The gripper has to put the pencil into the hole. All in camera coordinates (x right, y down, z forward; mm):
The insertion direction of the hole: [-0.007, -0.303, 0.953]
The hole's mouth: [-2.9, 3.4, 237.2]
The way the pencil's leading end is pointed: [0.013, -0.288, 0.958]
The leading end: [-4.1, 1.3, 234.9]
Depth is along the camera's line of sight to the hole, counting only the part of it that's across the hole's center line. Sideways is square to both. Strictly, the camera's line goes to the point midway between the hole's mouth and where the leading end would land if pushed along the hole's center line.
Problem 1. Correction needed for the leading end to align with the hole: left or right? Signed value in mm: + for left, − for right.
-1
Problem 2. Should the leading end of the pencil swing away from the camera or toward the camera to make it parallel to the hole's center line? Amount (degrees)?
toward, 1°
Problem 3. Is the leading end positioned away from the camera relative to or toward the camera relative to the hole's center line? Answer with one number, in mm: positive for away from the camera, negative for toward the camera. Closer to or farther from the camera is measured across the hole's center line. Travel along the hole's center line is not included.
-3
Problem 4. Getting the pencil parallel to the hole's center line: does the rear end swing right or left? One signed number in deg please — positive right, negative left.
1
